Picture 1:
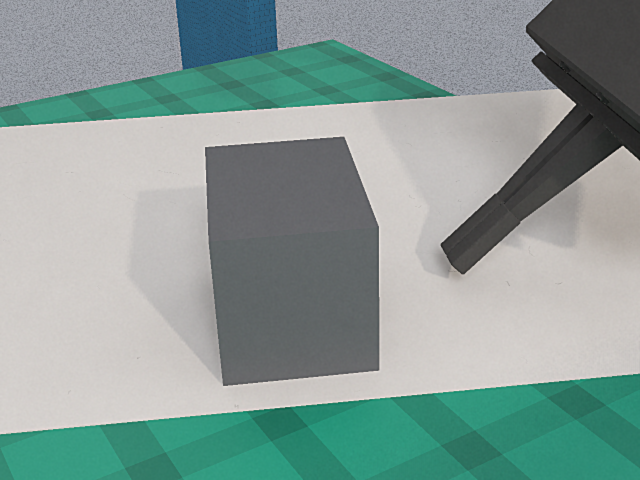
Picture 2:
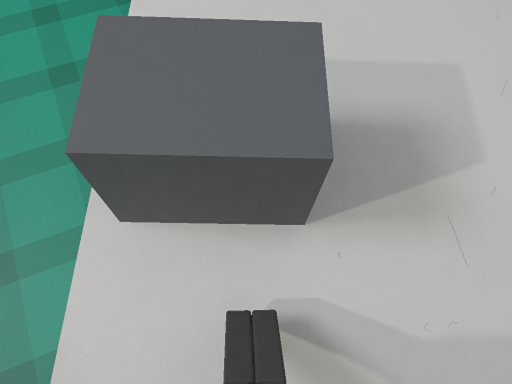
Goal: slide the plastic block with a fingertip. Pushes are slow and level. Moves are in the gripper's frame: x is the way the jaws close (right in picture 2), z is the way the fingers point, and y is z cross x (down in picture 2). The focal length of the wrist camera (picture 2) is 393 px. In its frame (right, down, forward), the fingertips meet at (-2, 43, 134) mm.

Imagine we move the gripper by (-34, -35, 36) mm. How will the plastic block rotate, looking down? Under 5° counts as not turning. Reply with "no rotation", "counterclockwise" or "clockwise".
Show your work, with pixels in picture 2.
The push goes from (251, 318) to (161, 186).
In picture 2, it goes mostly up.
The center of mass is at (211, 130). Projected to the push's height, it's at (214, 155).
The push's line passes left of the center of mass.
Pushing up, left of the center of mass, turns it clockwise.
Answer: clockwise
